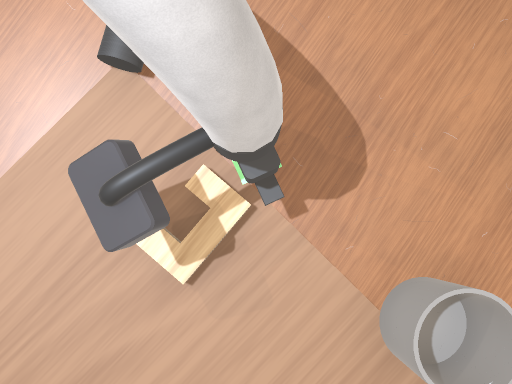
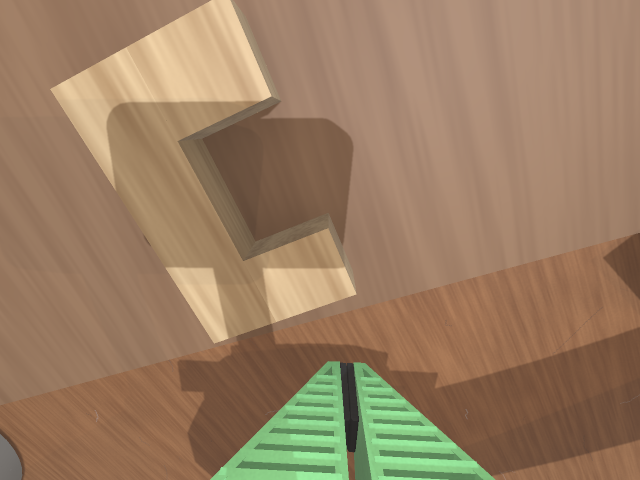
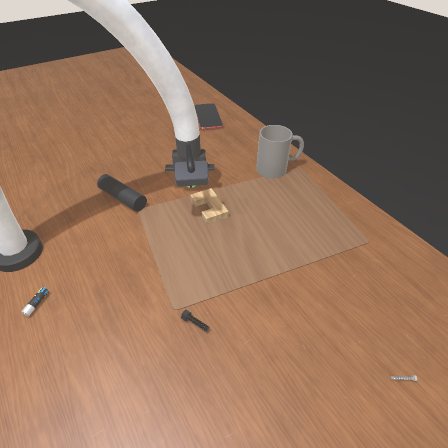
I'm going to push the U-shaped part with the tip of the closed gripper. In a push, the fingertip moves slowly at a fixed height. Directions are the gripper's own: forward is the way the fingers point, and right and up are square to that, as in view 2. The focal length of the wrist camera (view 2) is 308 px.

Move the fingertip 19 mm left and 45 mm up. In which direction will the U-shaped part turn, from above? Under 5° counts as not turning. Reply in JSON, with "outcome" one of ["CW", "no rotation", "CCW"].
{"outcome": "CCW"}

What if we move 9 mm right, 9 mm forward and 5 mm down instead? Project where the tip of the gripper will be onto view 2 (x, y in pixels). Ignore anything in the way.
[364, 370]

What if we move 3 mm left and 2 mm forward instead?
[338, 372]
